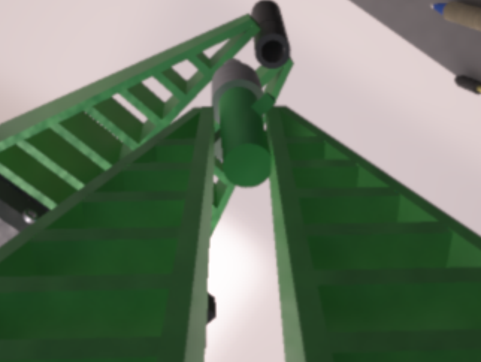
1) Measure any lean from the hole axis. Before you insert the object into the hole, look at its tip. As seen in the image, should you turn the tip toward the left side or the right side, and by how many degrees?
The right side, 3 degrees
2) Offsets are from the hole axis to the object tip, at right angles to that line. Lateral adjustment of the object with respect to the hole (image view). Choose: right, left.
Right
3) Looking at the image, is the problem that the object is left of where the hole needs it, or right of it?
It's left of it.
